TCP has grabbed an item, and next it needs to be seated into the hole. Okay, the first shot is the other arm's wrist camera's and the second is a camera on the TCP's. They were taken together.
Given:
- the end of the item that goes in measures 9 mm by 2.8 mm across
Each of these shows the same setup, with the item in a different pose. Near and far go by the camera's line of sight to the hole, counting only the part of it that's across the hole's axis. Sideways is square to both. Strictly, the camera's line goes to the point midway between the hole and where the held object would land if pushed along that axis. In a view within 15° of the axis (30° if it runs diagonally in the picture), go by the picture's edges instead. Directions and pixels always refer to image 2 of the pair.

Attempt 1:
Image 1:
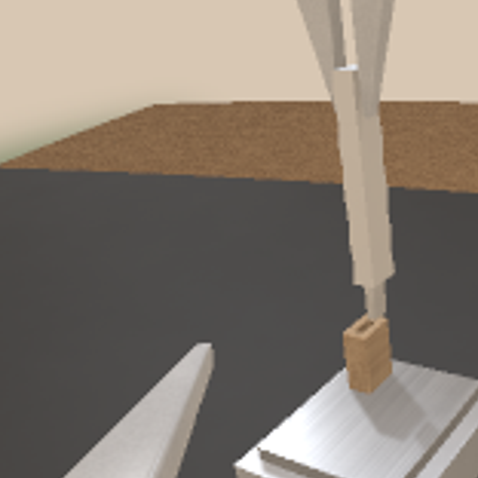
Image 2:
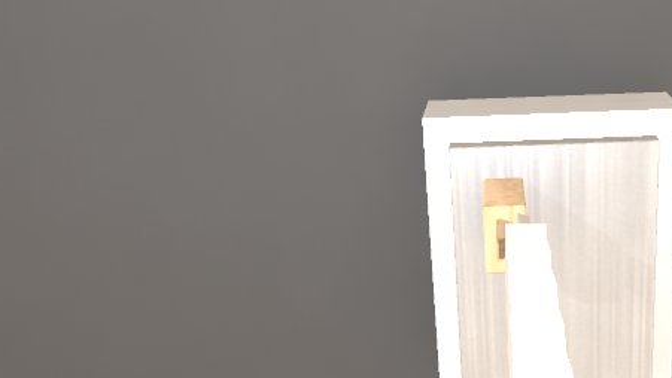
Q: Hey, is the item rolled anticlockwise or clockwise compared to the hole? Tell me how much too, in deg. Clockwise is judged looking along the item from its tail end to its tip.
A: clockwise, 2°

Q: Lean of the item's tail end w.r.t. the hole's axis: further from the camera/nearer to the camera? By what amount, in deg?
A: 0°

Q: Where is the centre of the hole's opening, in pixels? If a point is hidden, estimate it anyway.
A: (505, 240)

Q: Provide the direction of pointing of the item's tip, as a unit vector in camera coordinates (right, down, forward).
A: [0.00, -0.37, 0.93]

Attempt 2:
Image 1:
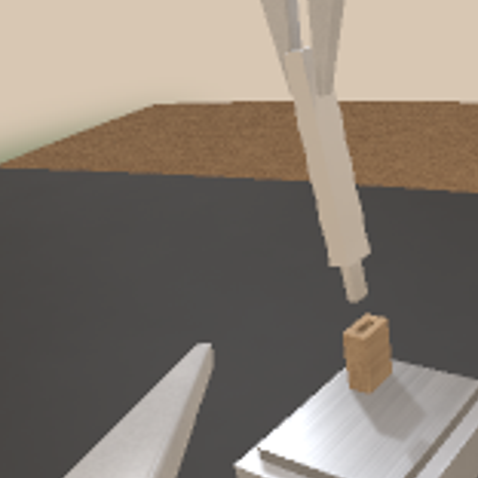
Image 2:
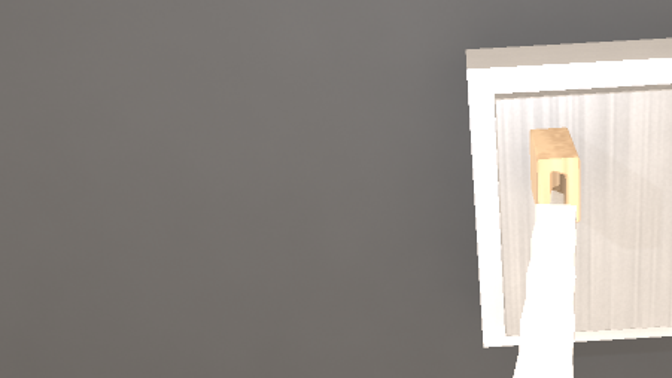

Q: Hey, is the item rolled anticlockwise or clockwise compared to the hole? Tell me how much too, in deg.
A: clockwise, 3°

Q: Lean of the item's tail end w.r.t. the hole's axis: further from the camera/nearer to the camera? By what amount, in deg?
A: nearer, 2°

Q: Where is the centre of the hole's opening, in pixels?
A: (559, 192)

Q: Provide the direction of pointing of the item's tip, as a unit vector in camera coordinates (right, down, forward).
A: [0.09, -0.43, 0.90]

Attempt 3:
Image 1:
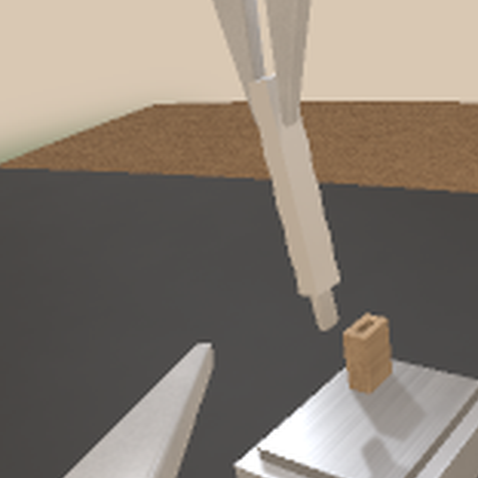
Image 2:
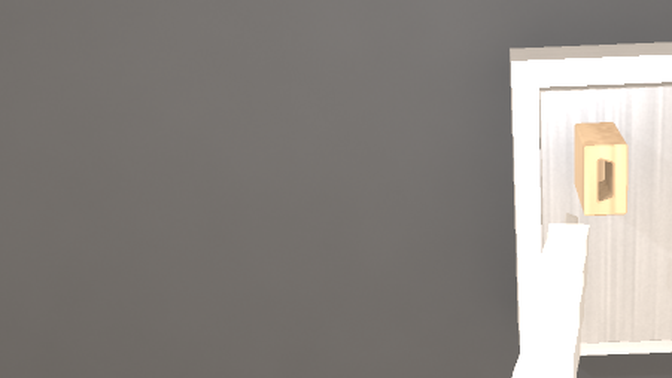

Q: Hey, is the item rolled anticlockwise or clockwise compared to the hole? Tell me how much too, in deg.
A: clockwise, 2°

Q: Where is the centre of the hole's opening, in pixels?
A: (606, 181)

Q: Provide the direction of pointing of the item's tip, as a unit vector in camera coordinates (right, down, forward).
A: [0.14, -0.37, 0.92]

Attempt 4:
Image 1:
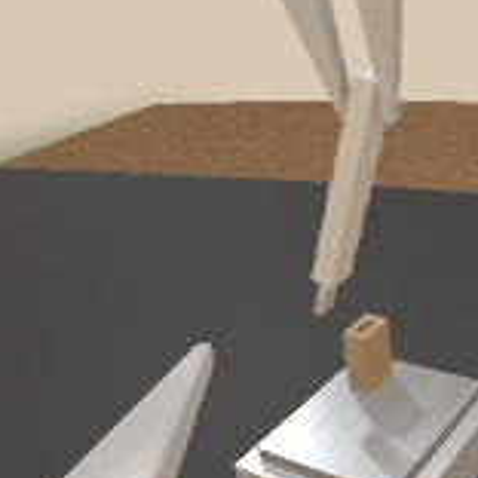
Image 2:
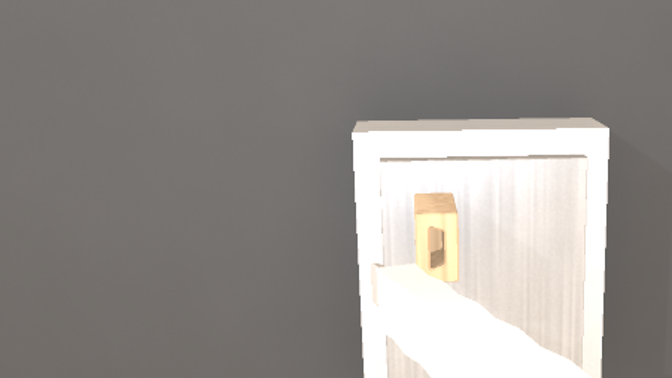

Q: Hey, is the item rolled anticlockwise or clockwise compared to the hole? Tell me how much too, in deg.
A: 0°

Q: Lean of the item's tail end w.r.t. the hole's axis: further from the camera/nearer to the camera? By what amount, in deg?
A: nearer, 3°

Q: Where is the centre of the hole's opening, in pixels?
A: (437, 248)

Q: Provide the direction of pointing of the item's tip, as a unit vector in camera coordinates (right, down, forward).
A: [-0.40, -0.21, 0.89]
